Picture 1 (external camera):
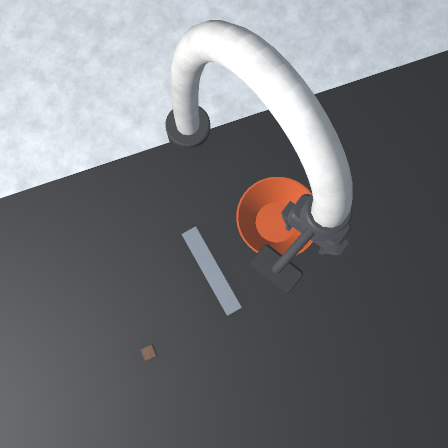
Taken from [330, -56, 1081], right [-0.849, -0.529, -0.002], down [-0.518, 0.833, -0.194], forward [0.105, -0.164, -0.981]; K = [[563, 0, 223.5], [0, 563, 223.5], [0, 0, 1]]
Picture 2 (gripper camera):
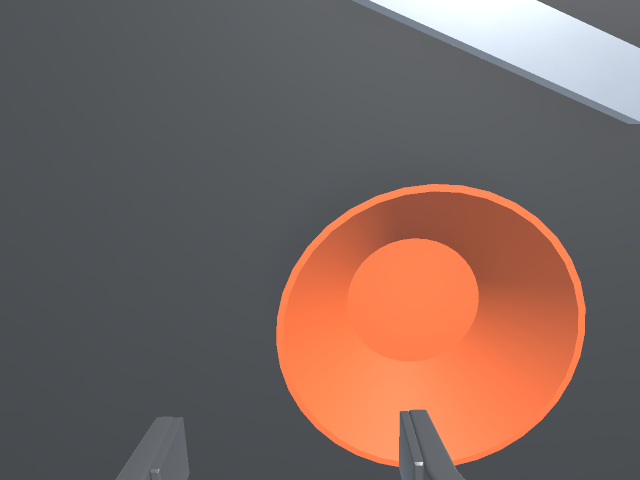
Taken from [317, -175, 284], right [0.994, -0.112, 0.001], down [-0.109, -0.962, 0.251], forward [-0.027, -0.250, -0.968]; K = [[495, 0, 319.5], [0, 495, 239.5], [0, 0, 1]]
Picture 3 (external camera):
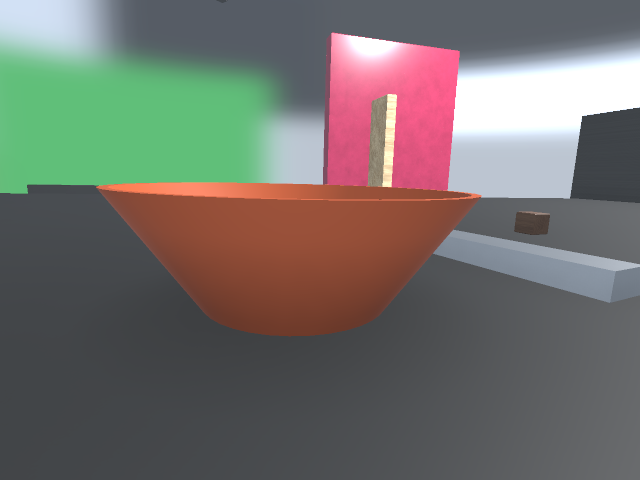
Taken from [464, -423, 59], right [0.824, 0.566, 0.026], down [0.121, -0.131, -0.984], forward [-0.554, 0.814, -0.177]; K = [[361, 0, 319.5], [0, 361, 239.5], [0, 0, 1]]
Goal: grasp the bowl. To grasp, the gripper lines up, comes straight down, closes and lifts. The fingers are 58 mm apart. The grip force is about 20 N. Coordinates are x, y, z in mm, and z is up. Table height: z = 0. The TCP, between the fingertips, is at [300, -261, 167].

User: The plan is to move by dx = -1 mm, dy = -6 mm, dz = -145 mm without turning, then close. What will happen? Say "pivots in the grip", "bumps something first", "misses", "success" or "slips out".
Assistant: pivots in the grip
